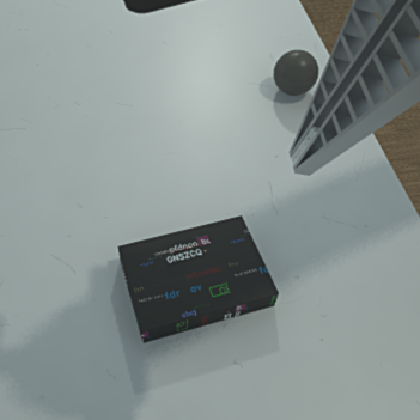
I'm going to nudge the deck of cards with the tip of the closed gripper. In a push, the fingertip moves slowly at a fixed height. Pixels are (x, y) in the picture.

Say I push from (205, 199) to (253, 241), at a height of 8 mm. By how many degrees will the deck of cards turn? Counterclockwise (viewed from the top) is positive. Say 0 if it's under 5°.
-23
